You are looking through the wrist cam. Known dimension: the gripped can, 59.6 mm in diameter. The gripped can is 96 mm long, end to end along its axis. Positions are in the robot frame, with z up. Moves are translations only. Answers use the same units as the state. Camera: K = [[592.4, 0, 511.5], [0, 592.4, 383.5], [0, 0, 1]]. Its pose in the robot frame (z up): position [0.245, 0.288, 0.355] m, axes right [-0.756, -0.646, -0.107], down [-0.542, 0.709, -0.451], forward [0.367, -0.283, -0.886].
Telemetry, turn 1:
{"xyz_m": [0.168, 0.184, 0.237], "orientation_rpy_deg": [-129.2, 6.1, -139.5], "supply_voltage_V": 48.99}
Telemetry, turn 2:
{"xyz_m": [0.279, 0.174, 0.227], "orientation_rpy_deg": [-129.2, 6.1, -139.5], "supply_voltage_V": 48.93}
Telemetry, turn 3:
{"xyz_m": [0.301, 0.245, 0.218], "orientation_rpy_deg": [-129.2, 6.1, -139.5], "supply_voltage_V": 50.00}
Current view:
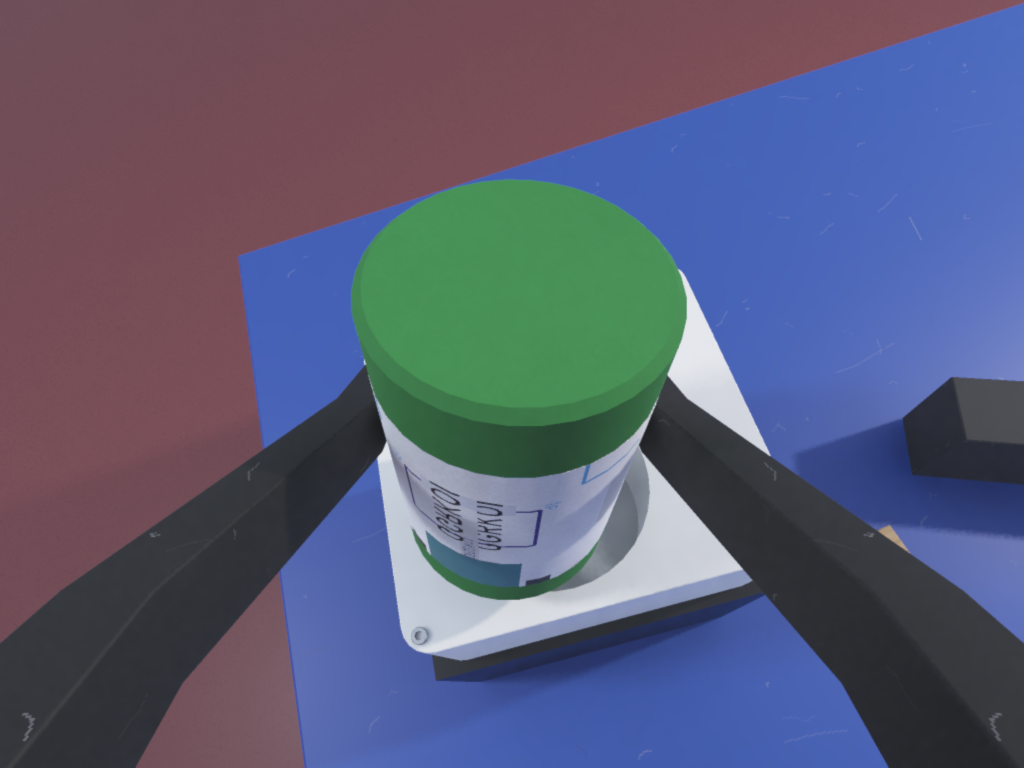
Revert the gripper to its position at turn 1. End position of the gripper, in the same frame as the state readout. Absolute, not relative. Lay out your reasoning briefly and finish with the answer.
Now at [0.301, 0.245, 0.218]
Move by [-0.133, -0.061, 0.019]
x: 0.301 - 0.133 = 0.168
y: 0.245 - 0.061 = 0.184
z: 0.218 + 0.019 = 0.237
=> [0.168, 0.184, 0.237]

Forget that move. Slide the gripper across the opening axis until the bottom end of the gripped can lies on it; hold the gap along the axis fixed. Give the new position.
[0.298, 0.231, 0.218]
